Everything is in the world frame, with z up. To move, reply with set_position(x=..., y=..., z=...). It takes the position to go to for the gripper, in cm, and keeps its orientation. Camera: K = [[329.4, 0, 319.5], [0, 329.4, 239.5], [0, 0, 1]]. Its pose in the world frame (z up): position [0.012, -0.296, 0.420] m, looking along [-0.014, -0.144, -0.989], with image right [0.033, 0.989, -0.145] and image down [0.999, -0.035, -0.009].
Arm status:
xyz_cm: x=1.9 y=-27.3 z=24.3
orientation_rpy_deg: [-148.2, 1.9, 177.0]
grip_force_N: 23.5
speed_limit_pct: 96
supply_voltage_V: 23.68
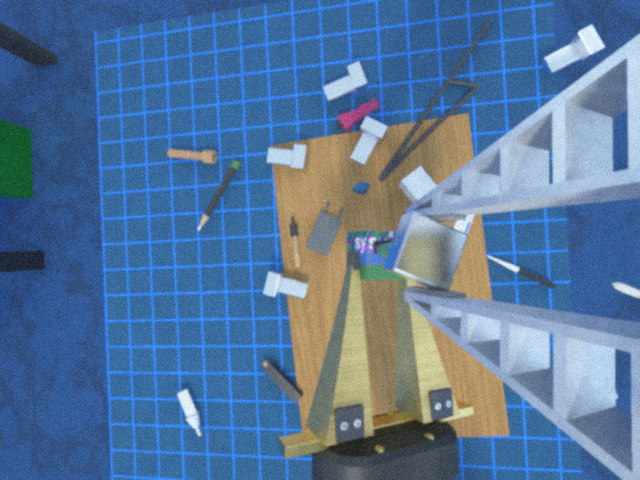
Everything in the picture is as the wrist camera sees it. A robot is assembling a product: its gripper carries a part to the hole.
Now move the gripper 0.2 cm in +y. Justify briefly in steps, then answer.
Now at x=1.9 y=-27.3 z=24.3
Move by x=0.0 y=0.2 z=0.0
x: 1.9 + 0.0 = 1.9
y: -27.3 + 0.2 = -27.1
z: 24.3 + 0.0 = 24.3
So: set_position(x=1.9, y=-27.1, z=24.3)
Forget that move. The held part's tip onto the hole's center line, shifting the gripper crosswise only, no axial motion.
set_position(x=1.5, y=-27.2, z=24.2)
